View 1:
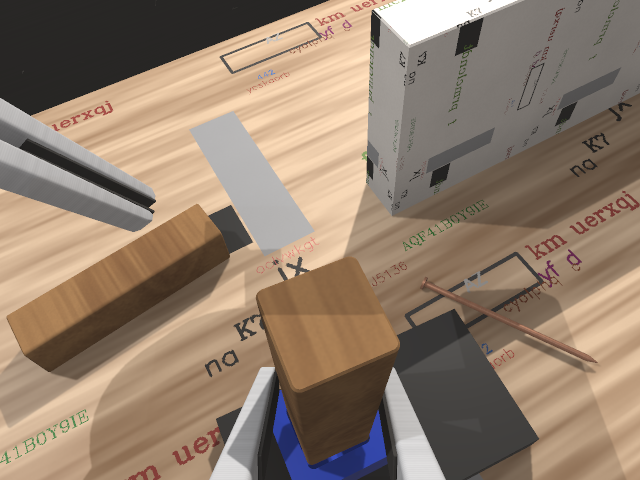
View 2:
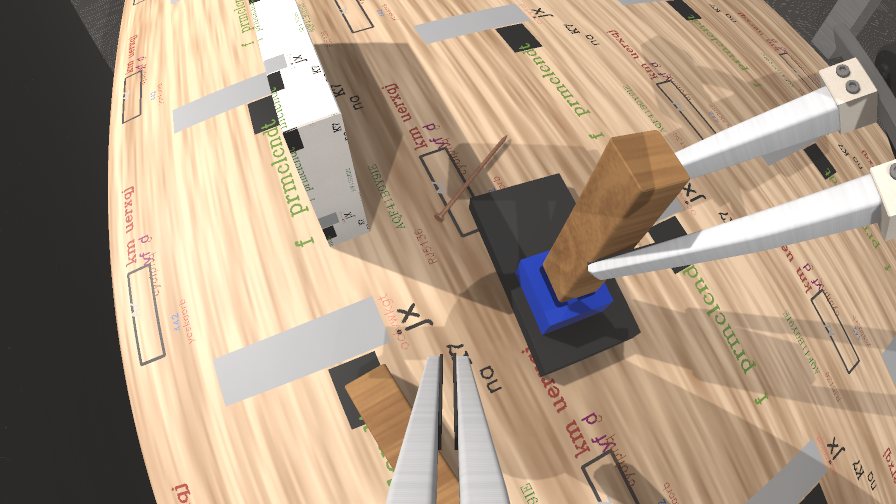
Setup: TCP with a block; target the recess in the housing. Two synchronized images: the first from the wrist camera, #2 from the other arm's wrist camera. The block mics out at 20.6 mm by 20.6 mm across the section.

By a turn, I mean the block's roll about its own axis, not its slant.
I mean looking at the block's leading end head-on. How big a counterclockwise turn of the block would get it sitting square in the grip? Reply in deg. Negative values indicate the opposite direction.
23
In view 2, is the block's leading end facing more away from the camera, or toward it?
Away
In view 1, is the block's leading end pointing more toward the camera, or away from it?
Away
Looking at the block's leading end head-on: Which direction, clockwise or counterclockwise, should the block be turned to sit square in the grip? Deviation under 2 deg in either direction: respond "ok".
Counterclockwise
